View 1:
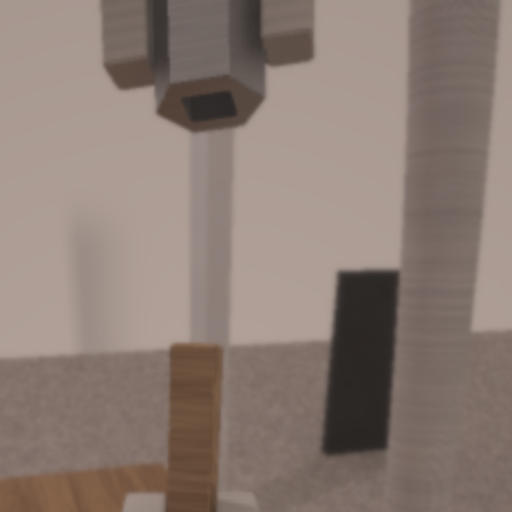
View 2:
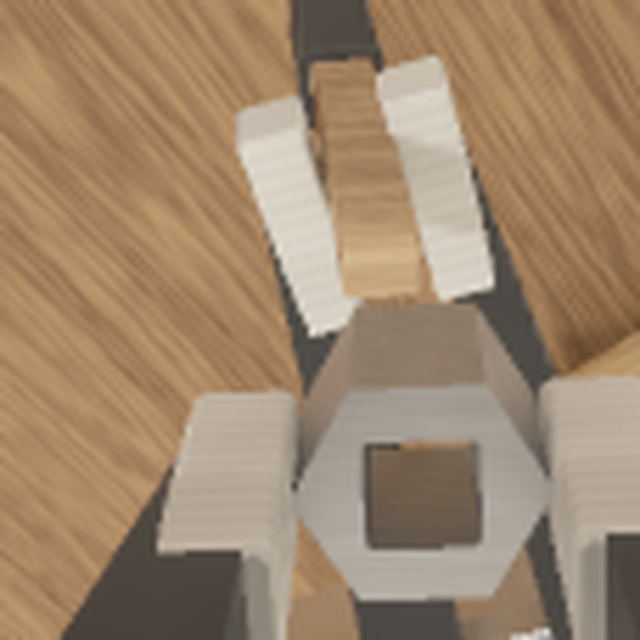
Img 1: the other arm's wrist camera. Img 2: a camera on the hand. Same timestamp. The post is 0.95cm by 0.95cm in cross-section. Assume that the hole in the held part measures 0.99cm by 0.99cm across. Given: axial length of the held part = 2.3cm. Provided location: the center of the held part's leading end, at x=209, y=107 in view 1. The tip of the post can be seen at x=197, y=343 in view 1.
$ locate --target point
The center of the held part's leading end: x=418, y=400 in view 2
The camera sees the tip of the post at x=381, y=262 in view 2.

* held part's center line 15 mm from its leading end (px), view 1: x=208, y=26
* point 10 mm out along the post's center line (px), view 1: x=199, y=293
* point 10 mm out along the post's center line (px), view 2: x=388, y=296
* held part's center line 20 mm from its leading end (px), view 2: x=421, y=483
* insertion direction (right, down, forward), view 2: [-0.11, -0.49, 0.86]
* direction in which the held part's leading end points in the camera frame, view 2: [-0.02, -0.39, 0.92]
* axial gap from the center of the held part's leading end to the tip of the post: 45.7 mm
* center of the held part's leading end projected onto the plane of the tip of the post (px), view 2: x=378, y=226
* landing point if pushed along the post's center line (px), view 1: x=201, y=344

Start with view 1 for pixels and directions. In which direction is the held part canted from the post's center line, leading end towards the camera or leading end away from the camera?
towards

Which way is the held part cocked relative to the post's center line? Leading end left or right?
right

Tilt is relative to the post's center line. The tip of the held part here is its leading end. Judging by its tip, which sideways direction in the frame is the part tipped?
Right

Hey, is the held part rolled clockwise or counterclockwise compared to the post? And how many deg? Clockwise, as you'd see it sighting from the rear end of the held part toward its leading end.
counterclockwise, 0.2°

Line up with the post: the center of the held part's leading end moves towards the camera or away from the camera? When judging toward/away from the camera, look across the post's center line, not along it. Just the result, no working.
towards

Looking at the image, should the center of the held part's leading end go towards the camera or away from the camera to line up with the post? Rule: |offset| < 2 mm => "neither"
towards
